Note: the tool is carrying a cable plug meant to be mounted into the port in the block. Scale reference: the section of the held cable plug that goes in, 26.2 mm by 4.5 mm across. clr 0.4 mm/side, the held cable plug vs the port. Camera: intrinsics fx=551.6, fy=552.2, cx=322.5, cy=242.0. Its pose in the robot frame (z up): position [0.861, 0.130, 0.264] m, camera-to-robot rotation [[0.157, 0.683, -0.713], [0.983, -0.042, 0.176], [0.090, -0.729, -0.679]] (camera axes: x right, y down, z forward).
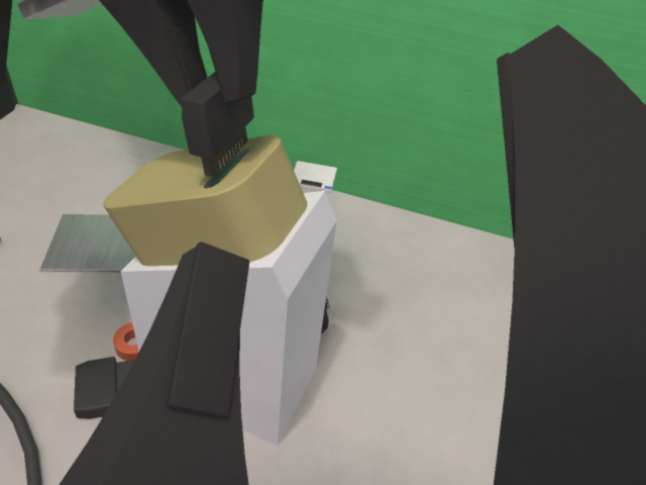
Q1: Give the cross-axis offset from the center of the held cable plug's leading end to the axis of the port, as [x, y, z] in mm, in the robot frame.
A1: [-0.8, -1.4, -0.8]
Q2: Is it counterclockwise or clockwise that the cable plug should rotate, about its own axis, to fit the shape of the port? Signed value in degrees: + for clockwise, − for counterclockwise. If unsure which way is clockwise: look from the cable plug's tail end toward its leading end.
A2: -1
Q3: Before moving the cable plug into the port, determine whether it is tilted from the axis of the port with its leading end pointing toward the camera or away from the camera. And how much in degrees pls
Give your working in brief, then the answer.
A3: If it were straight, the cable plug would be seen about 72° from end-on
It's seen about 57° from end-on
Its tail end leans 72 - 57 = 15° toward the camera, so its leading end points away from the camera
Final answer: away, 15°
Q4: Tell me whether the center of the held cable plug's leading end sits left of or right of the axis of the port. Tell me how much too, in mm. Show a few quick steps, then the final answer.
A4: Leading end at [226, 157], port at [227, 167]
Gap along the axis ≈ 4.1 mm
Pushed straight in, it lands at [231, 166]
Its miss has a component of 3.9 px right
Scale that way ≈ 2.74 px/mm
Offset = 3.9 / 2.74 = 1.4 mm
Final answer: right, 1.4 mm
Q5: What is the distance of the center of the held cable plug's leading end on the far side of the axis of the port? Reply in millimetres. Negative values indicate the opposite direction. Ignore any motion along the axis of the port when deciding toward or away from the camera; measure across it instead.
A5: -1.2
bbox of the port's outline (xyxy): [203, 148, 250, 187]
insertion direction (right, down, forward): [0.34, 0.79, 0.50]
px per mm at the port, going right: 2.7
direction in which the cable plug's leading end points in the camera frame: [0.02, 0.74, 0.67]
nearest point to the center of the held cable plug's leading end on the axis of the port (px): [222, 157]
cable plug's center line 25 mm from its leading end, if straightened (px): [195, 92]
